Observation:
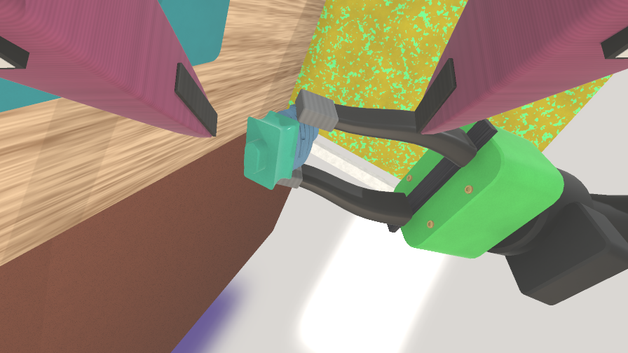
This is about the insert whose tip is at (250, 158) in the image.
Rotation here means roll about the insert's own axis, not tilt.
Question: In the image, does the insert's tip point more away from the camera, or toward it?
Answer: toward
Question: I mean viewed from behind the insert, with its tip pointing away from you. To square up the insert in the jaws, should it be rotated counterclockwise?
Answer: yes
